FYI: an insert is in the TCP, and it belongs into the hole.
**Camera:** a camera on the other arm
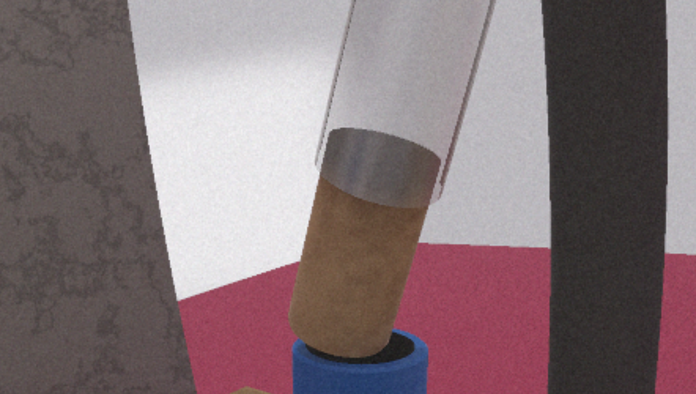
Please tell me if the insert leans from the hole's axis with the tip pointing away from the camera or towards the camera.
Away
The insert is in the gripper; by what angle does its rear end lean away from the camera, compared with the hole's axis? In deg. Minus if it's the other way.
-11
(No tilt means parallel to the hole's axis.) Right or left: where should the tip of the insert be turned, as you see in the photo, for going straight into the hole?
right
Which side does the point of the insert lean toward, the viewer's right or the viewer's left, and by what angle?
The viewer's left, 12°
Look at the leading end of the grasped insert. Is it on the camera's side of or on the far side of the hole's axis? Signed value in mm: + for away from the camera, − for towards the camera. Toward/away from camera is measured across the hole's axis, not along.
-1.0
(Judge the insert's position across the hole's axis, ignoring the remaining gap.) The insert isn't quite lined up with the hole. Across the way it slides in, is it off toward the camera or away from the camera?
toward
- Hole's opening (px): (360, 344)
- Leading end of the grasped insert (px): (337, 329)
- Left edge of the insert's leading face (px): (289, 319)
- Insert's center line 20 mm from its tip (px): (378, 172)
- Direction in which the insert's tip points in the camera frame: [-0.22, 0.88, 0.42]
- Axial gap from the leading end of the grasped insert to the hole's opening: 2.2 mm
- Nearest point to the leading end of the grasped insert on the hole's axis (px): (360, 327)
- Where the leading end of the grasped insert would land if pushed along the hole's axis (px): (337, 347)
